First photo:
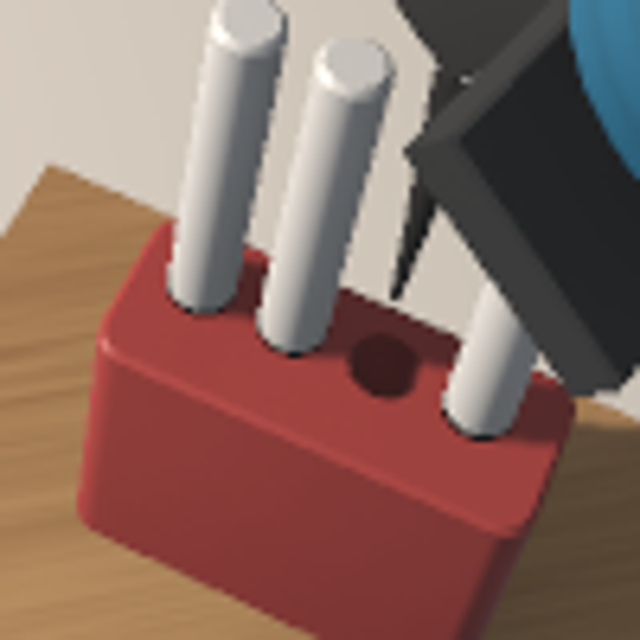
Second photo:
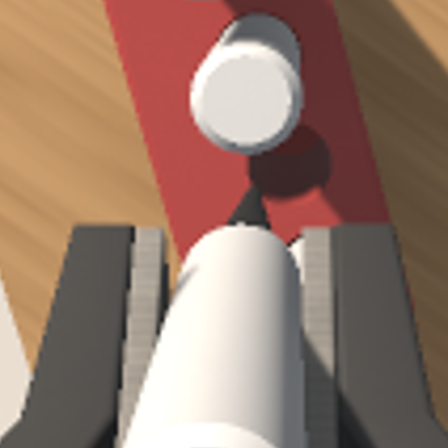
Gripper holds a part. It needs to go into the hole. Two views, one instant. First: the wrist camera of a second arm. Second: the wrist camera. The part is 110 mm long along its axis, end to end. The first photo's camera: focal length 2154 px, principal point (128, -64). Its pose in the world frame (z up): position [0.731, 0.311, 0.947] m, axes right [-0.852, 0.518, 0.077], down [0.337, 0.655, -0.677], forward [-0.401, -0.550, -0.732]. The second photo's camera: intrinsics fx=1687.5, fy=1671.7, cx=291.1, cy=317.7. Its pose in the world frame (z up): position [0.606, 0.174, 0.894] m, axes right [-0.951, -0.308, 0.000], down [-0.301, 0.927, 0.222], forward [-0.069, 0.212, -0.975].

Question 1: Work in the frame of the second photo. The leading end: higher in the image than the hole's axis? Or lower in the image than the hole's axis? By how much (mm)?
0 mm

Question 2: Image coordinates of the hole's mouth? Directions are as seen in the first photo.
(384, 366)

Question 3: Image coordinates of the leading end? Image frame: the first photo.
(395, 296)

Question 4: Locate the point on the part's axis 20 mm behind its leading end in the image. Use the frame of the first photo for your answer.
(421, 209)

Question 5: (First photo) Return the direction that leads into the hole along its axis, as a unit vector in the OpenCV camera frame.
[-0.08, 0.68, 0.73]

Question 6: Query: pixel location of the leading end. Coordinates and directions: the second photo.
(254, 191)

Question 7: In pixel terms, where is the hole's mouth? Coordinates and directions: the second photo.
(289, 164)

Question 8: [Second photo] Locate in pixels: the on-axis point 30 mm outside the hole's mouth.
(289, 201)

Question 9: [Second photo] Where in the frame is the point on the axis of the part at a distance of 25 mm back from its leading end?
(248, 229)

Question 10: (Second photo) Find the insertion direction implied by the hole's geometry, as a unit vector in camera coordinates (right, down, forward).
[0.00, -0.22, 0.97]

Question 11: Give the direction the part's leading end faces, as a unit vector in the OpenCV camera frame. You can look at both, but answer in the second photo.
[0.00, -0.22, 0.97]

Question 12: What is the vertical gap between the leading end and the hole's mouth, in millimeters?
22

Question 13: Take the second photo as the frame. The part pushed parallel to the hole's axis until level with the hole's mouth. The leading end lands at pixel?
(258, 165)

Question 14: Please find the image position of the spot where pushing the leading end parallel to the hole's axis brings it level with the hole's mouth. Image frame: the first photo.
(368, 384)
